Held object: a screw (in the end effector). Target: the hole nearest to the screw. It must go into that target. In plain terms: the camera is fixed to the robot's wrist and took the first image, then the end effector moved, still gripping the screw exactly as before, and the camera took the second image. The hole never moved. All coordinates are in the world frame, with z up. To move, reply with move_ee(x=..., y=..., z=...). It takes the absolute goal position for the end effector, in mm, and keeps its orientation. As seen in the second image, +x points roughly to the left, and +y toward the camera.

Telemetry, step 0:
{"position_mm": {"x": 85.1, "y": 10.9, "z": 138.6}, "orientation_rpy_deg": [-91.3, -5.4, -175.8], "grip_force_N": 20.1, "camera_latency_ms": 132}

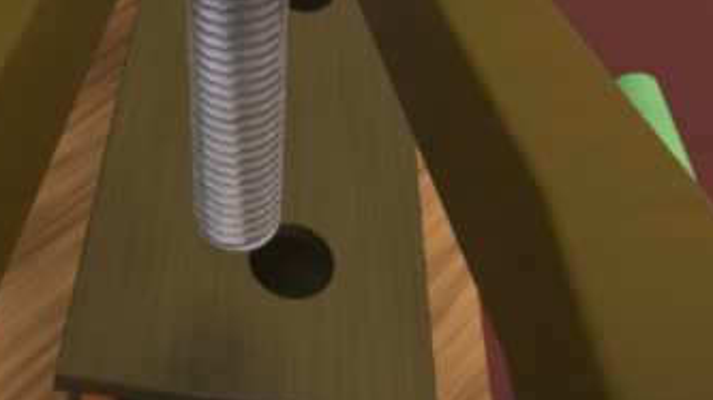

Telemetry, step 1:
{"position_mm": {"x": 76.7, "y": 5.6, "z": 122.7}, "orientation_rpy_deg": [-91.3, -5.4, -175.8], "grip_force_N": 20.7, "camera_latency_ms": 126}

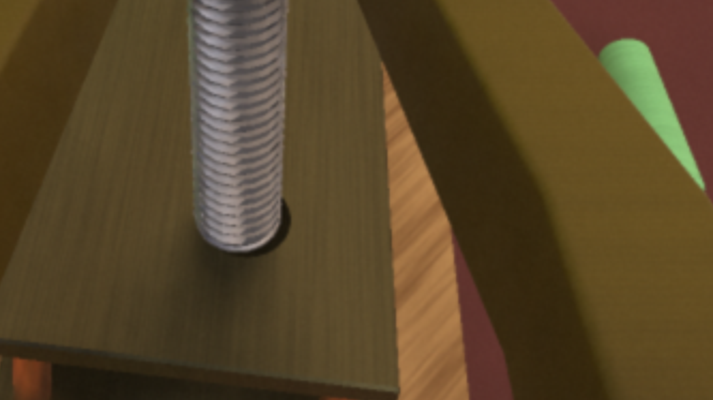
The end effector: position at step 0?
{"x": 85.1, "y": 10.9, "z": 138.6}
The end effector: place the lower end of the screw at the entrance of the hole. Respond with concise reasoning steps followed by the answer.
Now at {"x": 76.7, "y": 5.6, "z": 122.7}
Move by {"x": -0.9, "y": -0.9, "z": -0.7}
x: 76.7 - 0.9 = 75.8
y: 5.6 - 0.9 = 4.7
z: 122.7 - 0.7 = 122.0
Final answer: move_ee(x=75.8, y=4.7, z=122.0)
